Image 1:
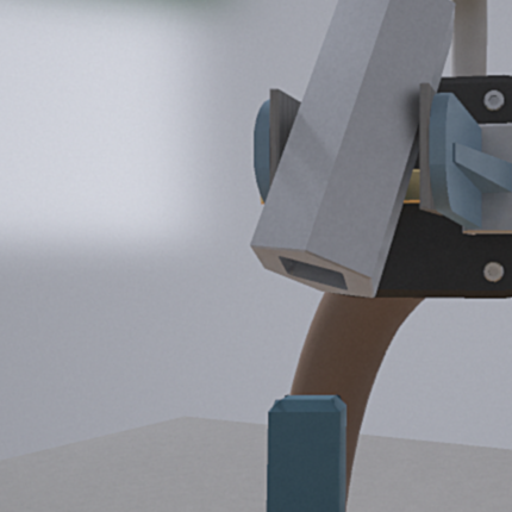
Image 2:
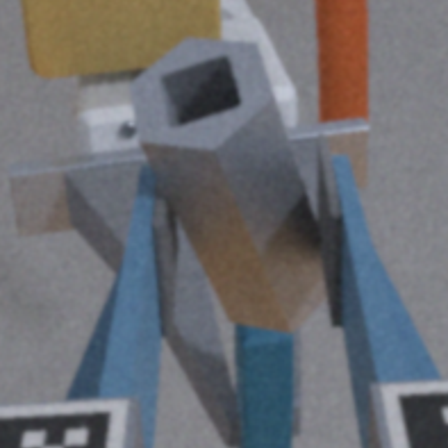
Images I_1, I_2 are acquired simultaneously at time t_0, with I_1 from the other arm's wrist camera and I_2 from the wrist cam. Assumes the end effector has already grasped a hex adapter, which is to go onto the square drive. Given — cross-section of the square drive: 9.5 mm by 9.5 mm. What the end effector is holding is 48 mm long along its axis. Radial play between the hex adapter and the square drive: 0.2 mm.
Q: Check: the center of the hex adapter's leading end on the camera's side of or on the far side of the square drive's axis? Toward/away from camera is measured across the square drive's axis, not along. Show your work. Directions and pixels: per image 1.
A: Image 1: leading end at (314, 273), square drive at (308, 397)
Image 2: leading end at (277, 278), square drive at (263, 318)
Let g be the gap along the axis, d the offset away from image 1's camera, and s the offset to the right in image 1
s ≈ 0.5 mm
In image 1 it looks 18.3 mm out along the axis: 1.0 g + 0.09 d = 18.3
In image 2 it looks 6.3 mm out along the axis: 0.7 g - 0.67 d - 0.24 s = 6.3
Solving: g = 17.5 mm, d = 8.7 mm
Answer: far side
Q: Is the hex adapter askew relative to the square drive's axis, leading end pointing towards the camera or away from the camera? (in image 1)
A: towards
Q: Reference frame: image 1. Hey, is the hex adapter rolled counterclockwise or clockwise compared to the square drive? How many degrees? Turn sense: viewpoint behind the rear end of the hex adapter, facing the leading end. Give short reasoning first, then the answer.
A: Across its leading end, its midline runs from (256, 258) to (372, 289)
Matched to the square drive, that would run from (256, 257) to (372, 289)
So it's rolled about 1° clockwise
Answer: 1° clockwise
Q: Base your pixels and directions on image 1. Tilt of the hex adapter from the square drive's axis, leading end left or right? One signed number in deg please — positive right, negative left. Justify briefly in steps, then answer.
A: Leading end at (314, 273)
30 mm back along its center line: (370, 102)
If it were straight, that would be at (316, 78)
The difference has a component of 55.8 px right
At about 6.37 px/mm, that's 55.8 / 6.37 = 8.8 mm
Its rear end leans asin(8.8 / 30) = 17° that way, so its leading end points left
Answer: -17
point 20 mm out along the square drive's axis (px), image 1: (310, 251)
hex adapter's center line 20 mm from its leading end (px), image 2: (249, 210)
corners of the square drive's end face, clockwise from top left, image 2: (237, 306), (279, 299), (289, 330), (245, 337)
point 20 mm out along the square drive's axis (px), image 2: (262, 233)
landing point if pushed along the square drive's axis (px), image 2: (277, 353)
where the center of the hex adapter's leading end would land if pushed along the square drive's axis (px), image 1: (312, 391)
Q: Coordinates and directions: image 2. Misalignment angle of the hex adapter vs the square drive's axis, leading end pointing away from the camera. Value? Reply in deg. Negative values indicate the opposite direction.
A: 15
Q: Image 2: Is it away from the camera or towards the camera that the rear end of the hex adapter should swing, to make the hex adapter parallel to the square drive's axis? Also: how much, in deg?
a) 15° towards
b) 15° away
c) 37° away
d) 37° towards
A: b
